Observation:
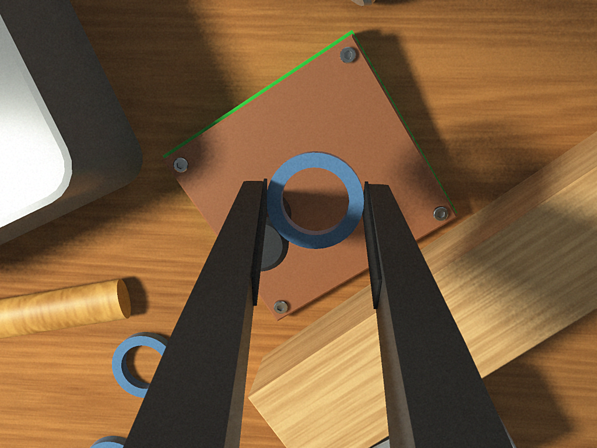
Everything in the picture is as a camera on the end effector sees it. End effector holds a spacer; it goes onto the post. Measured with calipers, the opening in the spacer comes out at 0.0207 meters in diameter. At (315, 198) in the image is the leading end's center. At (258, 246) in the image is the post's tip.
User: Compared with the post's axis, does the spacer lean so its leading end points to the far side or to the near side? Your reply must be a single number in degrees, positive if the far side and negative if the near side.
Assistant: 2.9
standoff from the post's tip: 0.47 cm
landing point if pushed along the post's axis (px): (315, 195)
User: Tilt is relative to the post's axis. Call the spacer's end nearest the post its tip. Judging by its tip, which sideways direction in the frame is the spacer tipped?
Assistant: Right
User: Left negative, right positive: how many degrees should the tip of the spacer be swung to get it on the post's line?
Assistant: -4.9°
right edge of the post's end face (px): (282, 248)
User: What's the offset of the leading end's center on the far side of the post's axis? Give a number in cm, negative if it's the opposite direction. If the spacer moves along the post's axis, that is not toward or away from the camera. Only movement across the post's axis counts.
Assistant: -1.93
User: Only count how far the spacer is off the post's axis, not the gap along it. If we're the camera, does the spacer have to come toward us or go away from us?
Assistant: away from us
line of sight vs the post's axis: 19.2 degrees
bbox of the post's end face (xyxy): [235, 223, 282, 268]
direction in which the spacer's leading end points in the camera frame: [0.09, -0.22, 0.97]
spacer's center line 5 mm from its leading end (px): (314, 201)
